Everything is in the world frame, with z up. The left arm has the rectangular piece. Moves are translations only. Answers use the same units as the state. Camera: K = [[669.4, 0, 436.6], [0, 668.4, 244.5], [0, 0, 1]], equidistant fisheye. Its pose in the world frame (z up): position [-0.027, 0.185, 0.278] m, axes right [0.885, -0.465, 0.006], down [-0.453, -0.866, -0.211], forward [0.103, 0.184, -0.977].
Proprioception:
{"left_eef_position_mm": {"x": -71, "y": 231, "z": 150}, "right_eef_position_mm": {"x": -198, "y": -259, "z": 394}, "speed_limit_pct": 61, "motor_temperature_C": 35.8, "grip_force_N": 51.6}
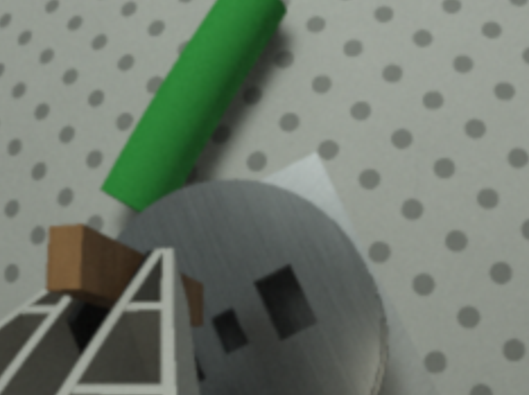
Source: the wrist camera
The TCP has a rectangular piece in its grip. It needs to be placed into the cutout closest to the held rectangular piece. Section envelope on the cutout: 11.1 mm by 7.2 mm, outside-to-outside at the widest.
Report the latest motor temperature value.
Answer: 35.8 C
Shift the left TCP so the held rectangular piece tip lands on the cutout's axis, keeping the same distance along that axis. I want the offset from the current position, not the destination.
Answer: {"x": 0, "y": -4, "z": 0}
